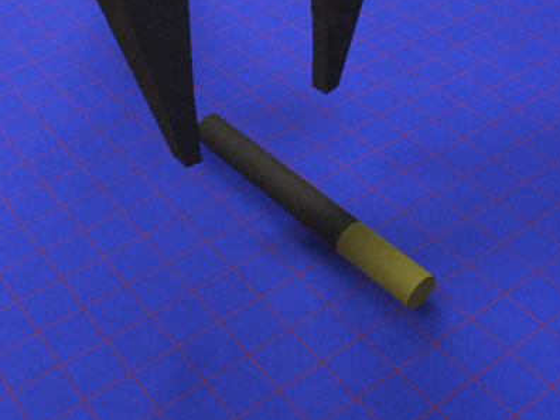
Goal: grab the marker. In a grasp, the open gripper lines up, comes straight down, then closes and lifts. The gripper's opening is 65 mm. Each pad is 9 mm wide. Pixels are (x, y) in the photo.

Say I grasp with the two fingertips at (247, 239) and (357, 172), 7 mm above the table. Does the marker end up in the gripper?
Yes
